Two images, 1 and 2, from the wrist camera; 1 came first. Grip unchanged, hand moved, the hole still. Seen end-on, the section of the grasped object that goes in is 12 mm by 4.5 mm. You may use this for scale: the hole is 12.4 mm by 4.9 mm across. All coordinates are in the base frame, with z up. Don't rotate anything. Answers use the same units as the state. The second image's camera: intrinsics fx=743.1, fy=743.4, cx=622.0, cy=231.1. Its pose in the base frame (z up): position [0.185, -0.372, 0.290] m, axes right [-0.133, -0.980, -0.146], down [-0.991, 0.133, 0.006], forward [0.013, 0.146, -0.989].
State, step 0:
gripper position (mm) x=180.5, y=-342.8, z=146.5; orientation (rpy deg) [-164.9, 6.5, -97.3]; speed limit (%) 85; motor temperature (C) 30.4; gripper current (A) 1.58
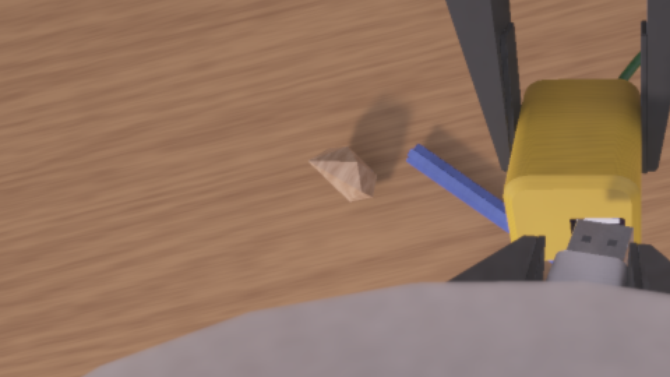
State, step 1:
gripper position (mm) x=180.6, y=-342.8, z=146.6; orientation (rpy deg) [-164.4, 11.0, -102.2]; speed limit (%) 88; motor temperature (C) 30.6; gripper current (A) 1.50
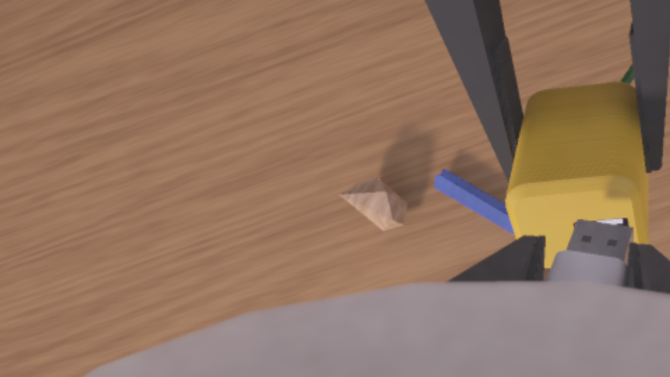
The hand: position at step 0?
x=180.5, y=-342.8, z=146.5
